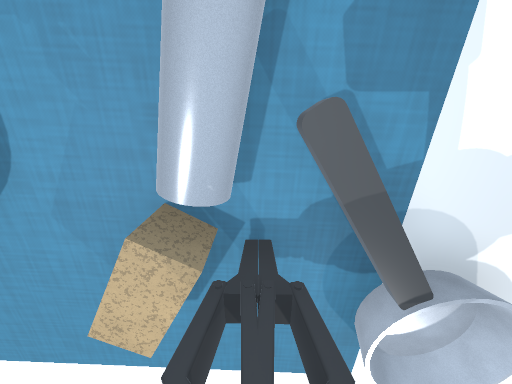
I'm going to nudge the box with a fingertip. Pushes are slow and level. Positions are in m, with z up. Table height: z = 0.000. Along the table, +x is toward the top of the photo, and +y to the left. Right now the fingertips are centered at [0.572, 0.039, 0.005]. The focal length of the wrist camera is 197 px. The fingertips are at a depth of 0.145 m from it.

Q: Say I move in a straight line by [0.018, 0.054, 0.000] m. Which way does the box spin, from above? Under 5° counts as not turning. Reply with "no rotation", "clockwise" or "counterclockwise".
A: counterclockwise
